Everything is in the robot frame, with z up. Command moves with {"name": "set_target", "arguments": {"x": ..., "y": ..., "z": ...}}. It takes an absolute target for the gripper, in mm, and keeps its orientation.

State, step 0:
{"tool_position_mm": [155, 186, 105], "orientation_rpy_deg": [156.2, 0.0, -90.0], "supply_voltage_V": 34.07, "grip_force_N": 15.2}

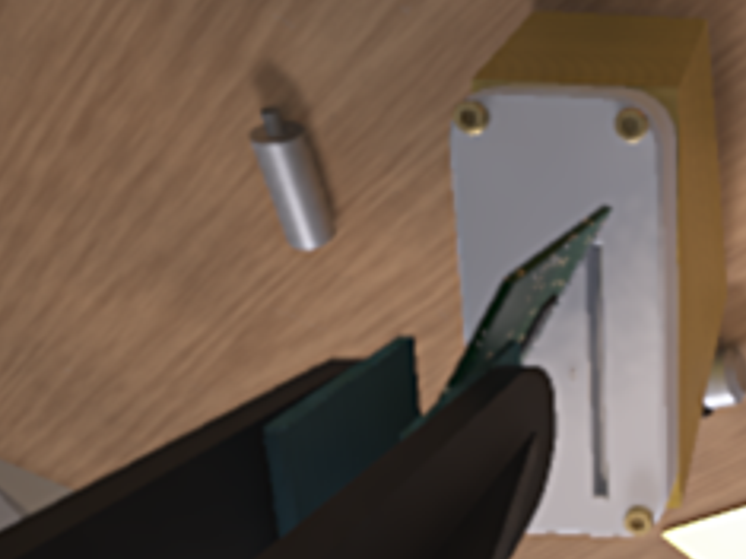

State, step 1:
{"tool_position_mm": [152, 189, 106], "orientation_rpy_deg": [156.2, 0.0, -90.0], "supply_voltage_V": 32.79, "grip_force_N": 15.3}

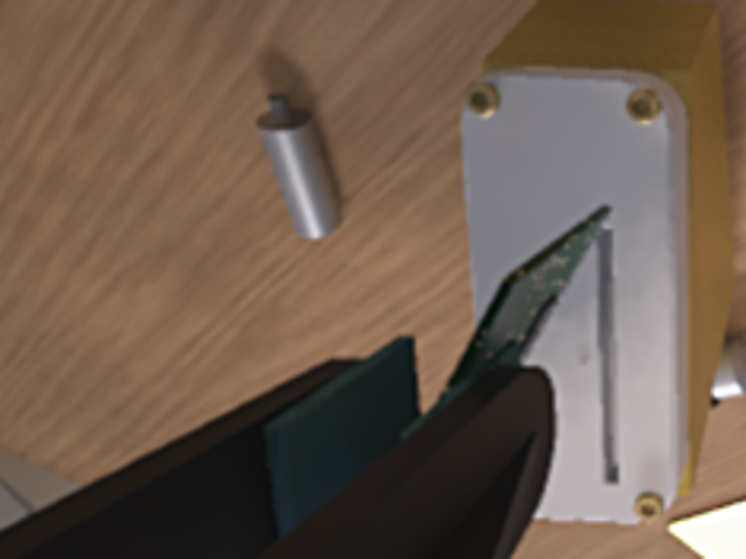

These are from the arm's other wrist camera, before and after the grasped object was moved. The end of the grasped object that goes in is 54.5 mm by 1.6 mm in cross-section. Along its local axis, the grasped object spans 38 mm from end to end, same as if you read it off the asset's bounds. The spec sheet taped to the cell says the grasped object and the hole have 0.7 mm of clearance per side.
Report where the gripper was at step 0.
[155, 186, 105]

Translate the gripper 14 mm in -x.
{"name": "set_target", "arguments": {"x": 138, "y": 189, "z": 106}}
